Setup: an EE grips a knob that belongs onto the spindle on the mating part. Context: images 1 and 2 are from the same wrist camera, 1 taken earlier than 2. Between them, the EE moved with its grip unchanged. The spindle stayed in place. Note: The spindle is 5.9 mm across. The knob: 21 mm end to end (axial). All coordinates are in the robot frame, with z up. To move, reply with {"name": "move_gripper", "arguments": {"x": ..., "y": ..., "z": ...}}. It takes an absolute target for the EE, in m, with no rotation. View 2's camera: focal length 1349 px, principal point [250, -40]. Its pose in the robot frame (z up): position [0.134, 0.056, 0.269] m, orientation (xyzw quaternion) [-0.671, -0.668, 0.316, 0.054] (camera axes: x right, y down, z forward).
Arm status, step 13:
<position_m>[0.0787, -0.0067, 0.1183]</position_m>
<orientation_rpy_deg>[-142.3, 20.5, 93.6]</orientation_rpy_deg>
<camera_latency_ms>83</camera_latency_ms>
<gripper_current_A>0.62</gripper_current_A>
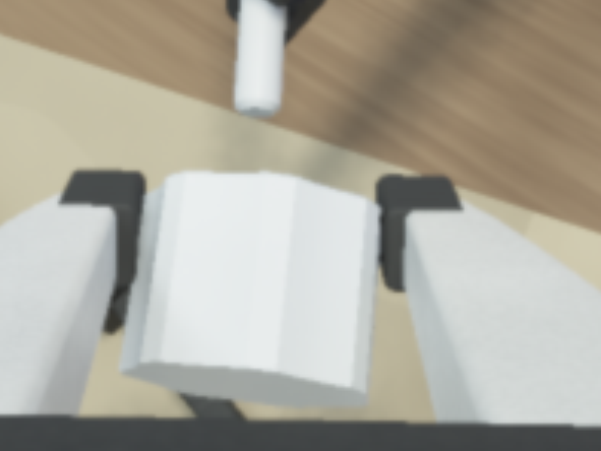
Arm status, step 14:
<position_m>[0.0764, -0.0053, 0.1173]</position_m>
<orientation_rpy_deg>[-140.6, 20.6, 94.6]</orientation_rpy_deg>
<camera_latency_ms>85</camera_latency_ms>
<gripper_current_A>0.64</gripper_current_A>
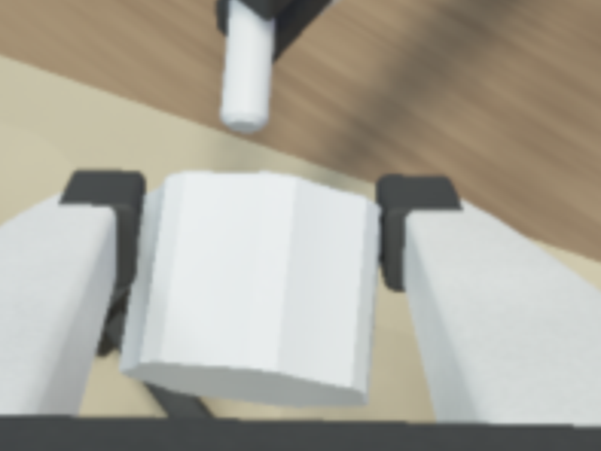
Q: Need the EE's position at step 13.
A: [0.0787, -0.0067, 0.1183]

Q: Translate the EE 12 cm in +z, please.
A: {"name": "move_gripper", "arguments": {"x": 0.0764, "y": -0.0053, "z": 0.2373}}
